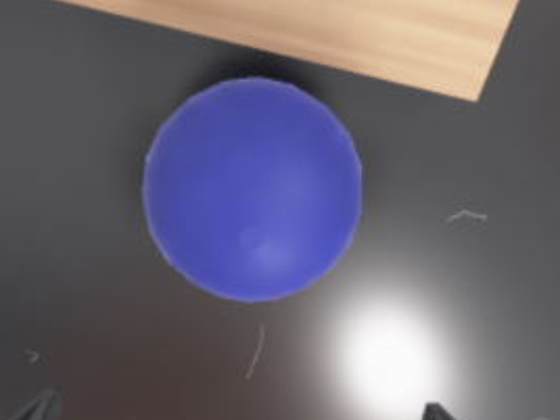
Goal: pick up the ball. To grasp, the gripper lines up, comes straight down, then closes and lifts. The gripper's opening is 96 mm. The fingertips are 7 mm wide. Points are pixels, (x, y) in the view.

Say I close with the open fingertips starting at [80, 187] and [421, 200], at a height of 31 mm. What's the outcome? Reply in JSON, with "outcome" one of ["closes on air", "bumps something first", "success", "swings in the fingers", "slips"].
{"outcome": "success"}
